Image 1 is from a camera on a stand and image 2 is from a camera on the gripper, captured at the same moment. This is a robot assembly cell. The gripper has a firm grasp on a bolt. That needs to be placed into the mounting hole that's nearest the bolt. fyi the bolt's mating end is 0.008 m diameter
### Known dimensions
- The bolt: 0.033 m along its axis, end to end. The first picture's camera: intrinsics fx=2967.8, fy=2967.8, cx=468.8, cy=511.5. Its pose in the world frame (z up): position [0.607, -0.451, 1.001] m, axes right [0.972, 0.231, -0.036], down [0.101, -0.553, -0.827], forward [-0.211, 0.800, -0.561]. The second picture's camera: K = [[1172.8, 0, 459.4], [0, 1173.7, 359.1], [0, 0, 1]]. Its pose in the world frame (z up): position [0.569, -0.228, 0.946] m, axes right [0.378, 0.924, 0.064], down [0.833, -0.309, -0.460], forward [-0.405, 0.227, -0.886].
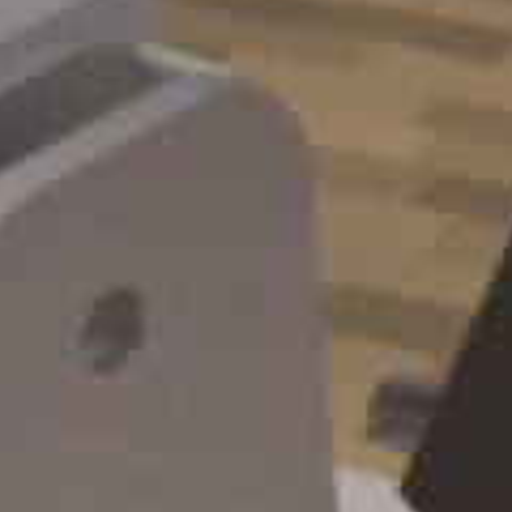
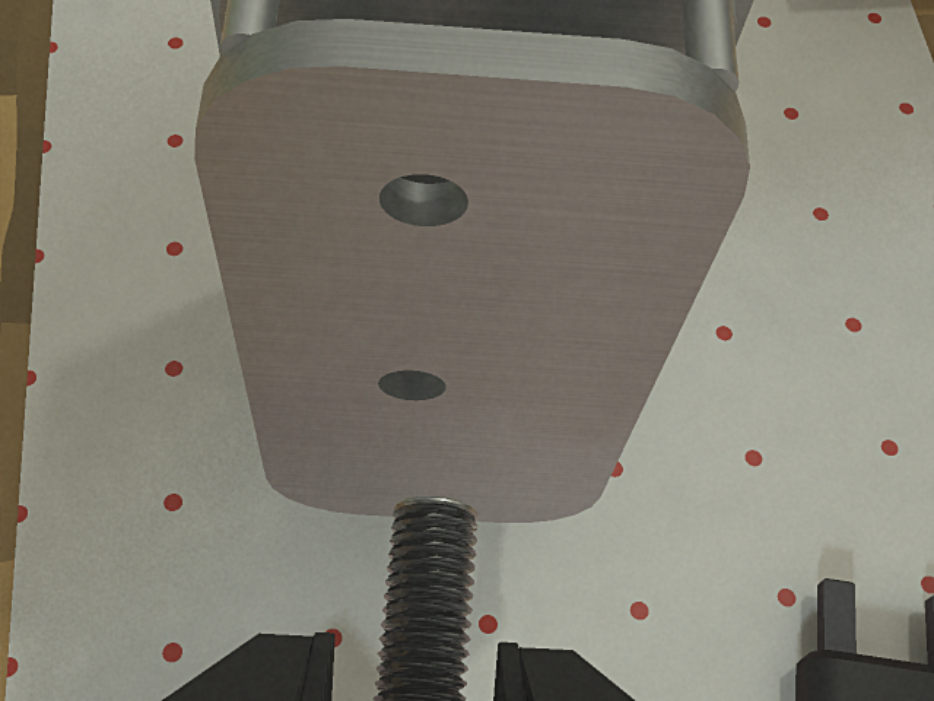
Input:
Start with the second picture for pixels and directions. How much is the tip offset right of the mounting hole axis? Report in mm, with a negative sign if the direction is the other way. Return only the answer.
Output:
2.9

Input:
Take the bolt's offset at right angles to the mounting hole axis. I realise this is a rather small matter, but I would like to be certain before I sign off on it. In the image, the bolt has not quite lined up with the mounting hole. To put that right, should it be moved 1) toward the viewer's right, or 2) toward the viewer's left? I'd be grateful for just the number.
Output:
2

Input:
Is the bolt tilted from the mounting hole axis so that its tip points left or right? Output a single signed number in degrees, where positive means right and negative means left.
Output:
2

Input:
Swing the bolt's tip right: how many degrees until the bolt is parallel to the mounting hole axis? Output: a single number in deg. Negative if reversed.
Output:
-2

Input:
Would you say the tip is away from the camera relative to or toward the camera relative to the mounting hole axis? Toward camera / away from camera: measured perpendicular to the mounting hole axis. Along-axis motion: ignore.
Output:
Toward
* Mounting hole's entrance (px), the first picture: (112, 331)
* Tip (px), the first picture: (388, 405)
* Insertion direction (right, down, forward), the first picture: [-0.79, -0.32, 0.52]
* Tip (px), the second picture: (436, 510)
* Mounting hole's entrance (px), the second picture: (423, 201)
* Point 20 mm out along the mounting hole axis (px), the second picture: (413, 368)
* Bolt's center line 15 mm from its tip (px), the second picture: (421, 676)
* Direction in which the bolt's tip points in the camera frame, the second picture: [0.07, -0.89, 0.45]
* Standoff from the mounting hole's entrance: 35.3 mm
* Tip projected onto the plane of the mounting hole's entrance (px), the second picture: (451, 193)
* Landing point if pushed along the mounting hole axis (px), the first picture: (129, 304)

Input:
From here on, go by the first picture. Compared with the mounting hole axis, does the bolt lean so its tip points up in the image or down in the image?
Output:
Up
